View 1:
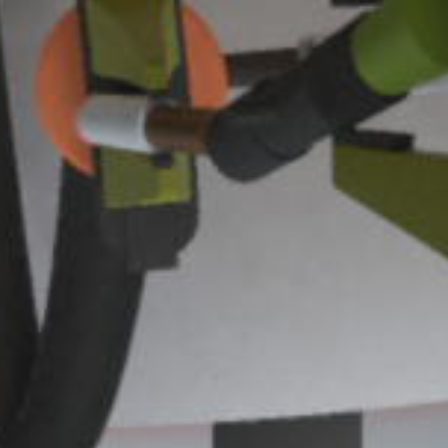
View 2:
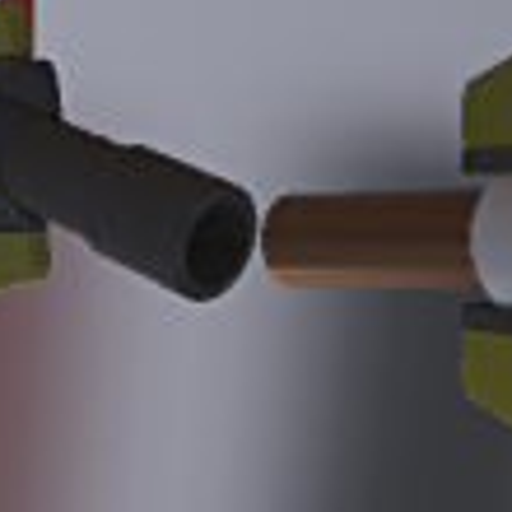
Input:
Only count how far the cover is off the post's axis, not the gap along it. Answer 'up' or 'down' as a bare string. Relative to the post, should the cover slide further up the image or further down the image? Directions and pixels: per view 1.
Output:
up
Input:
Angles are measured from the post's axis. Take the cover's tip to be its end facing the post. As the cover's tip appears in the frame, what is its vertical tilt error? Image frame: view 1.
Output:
Tip tilted down
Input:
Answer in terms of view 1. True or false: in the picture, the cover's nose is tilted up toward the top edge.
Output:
False
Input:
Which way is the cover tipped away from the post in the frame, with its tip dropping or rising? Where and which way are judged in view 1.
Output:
dropping
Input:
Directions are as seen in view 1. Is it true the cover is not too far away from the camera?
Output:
Yes
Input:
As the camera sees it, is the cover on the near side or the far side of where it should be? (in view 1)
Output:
the near side
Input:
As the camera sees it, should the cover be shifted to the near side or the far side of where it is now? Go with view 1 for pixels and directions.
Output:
the far side
